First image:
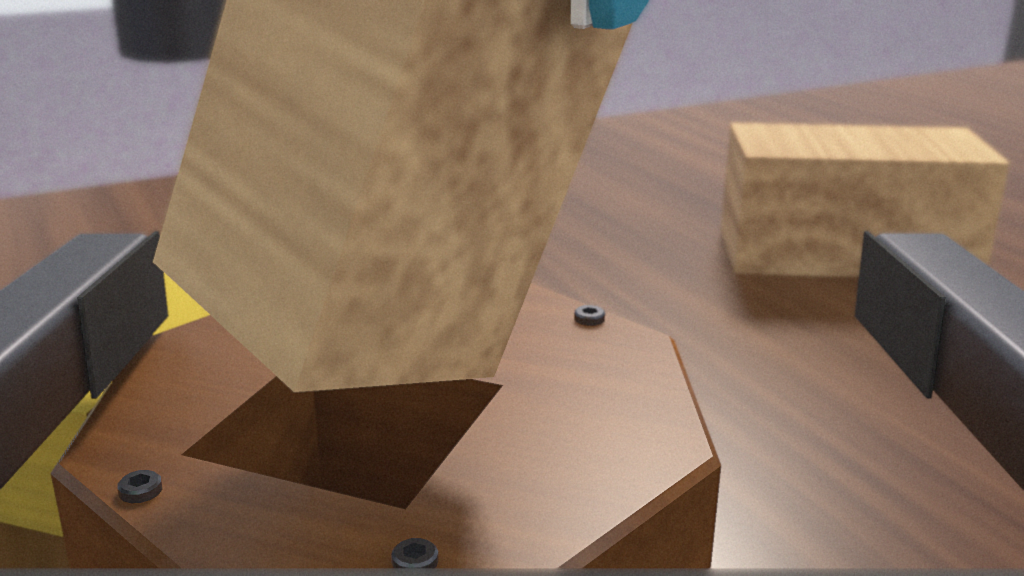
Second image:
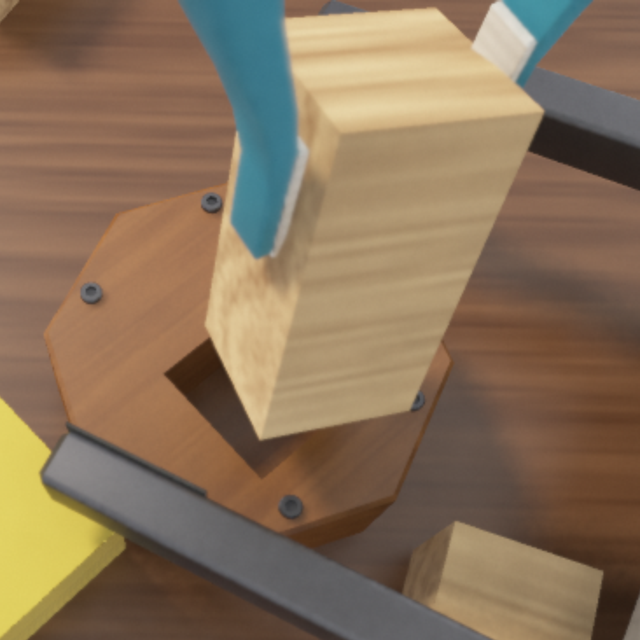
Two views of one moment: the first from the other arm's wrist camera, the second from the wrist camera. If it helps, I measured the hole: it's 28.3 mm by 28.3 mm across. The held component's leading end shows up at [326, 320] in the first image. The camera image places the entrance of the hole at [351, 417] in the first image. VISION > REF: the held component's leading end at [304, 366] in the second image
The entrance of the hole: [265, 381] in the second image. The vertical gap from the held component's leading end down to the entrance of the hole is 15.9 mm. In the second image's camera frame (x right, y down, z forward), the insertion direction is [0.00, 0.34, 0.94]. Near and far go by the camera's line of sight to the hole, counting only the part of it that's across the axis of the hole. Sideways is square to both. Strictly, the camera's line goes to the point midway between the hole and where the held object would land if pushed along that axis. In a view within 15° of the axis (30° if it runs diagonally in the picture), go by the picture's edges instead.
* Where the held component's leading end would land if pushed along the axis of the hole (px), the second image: [290, 398]
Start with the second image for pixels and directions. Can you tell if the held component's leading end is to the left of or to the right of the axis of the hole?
Right
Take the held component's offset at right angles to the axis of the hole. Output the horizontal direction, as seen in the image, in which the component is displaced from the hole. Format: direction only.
right
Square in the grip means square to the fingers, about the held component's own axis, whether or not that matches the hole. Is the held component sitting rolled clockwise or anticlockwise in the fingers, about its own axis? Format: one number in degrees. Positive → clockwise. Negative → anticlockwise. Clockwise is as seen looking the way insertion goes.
11
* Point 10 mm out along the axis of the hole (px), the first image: [346, 344]
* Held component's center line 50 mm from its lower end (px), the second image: [380, 105]
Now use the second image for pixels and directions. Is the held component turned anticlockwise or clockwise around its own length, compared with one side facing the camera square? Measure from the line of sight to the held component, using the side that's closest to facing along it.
Anticlockwise
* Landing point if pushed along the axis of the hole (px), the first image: [335, 444]
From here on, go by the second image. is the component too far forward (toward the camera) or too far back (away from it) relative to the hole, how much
too far forward, 1.7 mm
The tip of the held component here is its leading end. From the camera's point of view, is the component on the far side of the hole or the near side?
The near side
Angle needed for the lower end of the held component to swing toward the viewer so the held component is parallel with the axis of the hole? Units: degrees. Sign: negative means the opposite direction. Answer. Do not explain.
-21
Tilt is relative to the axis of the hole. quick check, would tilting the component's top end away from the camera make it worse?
yes
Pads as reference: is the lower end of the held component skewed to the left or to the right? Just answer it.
Left
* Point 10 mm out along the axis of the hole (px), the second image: [272, 360]
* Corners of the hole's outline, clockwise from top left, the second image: [163, 373], [268, 289], [368, 388], [261, 479]
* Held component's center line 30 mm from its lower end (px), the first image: [415, 58]
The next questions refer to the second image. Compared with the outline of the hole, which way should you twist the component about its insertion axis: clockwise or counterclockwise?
Twist it counterclockwise.
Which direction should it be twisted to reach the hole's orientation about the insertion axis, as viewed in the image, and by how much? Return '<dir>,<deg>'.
counterclockwise,25
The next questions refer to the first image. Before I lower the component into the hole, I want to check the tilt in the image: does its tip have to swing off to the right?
Yes
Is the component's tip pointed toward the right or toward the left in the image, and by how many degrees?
Toward the left, 21°
